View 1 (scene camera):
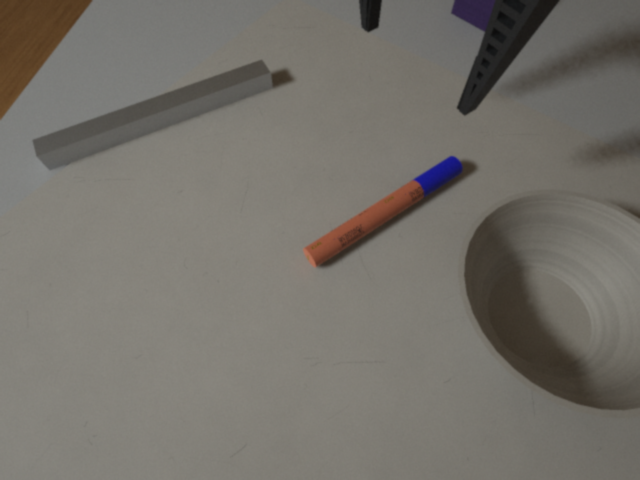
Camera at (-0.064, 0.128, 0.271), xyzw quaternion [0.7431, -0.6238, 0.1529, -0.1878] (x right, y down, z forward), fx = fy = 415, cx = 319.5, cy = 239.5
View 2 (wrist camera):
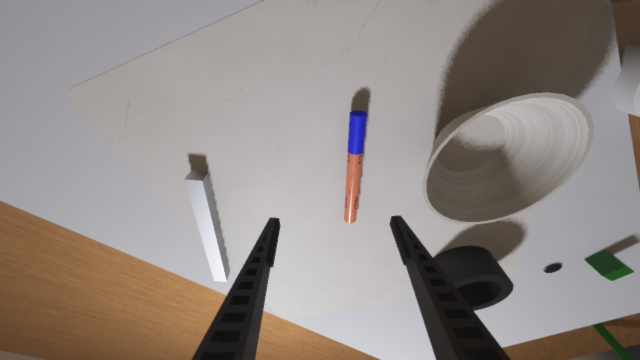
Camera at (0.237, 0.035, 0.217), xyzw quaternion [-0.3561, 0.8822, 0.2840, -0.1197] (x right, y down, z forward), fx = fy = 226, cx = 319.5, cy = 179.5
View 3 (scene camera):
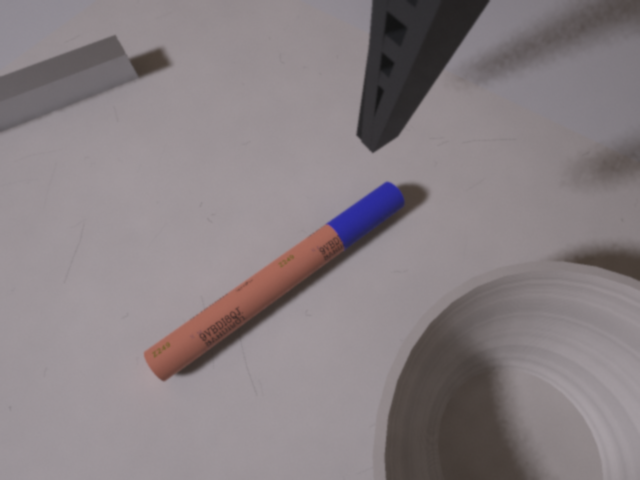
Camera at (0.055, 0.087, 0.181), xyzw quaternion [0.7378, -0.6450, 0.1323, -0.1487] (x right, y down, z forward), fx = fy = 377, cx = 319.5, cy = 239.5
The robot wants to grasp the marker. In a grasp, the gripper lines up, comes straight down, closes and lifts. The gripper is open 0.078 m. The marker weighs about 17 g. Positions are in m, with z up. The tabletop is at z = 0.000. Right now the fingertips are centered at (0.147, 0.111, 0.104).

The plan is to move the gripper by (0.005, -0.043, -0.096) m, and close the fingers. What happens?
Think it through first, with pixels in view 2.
Open fingertips: (317, 123) and (398, 122)
Their height above the table: 0.008 m
Way in: clear.
The fingers overlap it by 0.008 m from their tips.
Width at the pads: 0.015 m
Once gripped, the pads press on it about 5° from head-on.
Weight: about 17 g
Center of mass: (353, 174), 0.060 m horizontally from the middle of where it's gripped
The pads can hold that.
Answer: It's held firmly, and lifts cleanly.
